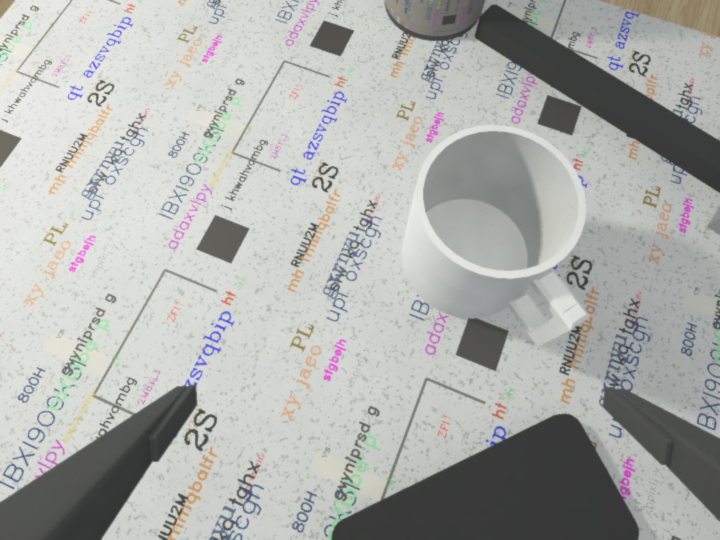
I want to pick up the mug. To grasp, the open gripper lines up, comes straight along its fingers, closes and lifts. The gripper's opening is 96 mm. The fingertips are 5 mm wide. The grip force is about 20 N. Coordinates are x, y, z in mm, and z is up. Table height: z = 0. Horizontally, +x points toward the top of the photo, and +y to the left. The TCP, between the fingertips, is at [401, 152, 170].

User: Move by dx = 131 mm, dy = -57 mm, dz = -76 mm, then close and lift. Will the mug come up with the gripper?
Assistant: No

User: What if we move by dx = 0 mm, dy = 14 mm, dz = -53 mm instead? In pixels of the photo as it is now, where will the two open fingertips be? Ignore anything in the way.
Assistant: [204, 407] and [490, 409]

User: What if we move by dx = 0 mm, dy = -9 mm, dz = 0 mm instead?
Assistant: [235, 394] and [640, 396]

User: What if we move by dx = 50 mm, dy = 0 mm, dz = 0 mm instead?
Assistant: [216, 201] and [573, 204]

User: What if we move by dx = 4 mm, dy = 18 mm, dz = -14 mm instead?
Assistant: [147, 381] and [508, 383]

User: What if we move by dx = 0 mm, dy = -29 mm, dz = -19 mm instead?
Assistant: [324, 400] and [676, 402]

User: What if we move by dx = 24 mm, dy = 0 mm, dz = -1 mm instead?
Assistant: [208, 296] and [586, 299]

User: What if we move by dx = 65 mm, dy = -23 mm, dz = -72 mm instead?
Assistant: [322, 248] and [554, 250]

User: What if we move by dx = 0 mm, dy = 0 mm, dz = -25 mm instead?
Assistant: [224, 401] and [562, 403]
